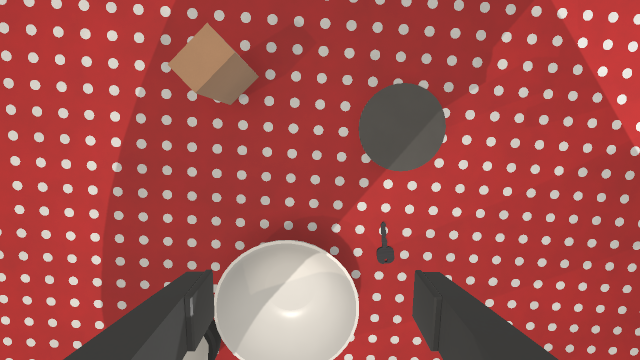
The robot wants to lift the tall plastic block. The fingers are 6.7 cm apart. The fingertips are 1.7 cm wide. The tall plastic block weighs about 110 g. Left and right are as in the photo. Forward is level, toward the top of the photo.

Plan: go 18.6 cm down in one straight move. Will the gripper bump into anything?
No.
